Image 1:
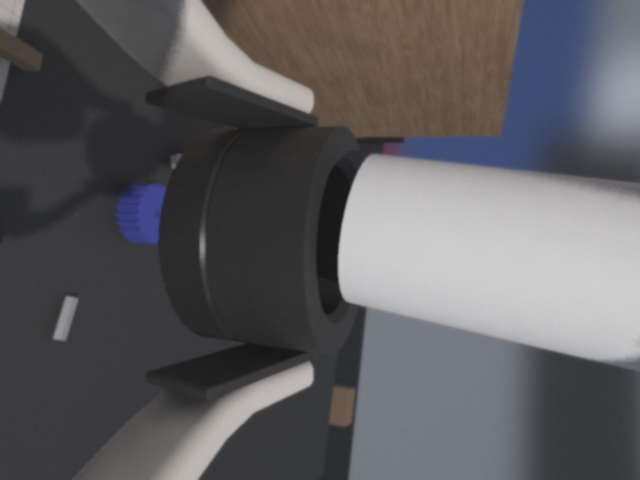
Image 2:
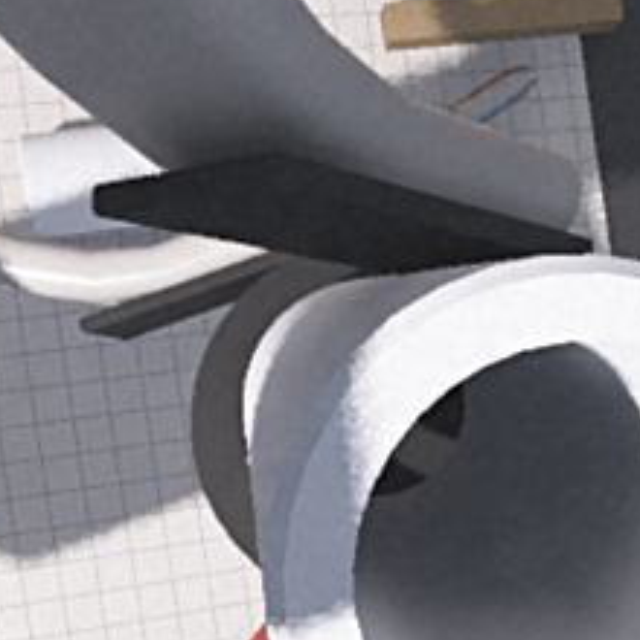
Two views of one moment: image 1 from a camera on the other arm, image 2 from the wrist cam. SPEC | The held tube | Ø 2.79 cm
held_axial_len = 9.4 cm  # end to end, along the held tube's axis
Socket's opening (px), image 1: [343, 240]
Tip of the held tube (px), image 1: [364, 229]
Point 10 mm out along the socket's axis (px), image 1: [395, 243]
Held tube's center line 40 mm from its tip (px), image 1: [610, 271]
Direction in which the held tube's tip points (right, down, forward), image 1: [-0.92, -0.17, 0.36]
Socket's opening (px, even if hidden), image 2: [385, 424]
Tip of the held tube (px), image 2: [373, 405]
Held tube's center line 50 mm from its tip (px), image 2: [439, 457]
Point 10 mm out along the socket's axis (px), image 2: [395, 421]
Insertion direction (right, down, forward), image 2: [-0.26, 0.01, 0.97]
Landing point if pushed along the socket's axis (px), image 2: [369, 407]
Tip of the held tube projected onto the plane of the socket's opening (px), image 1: [342, 227]

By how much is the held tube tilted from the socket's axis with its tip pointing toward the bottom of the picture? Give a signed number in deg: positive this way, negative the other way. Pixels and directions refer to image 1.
-7

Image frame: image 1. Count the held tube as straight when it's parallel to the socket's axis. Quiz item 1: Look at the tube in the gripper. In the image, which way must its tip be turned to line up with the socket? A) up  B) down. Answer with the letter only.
B

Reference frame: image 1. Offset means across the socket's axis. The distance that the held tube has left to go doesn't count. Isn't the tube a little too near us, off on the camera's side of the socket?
Yes

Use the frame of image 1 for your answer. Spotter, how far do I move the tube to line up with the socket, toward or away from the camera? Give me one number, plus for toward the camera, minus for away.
-1.1 mm

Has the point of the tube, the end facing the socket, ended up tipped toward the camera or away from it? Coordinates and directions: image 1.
Away from it

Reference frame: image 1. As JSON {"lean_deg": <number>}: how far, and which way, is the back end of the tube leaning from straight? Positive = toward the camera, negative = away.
{"lean_deg": 2}
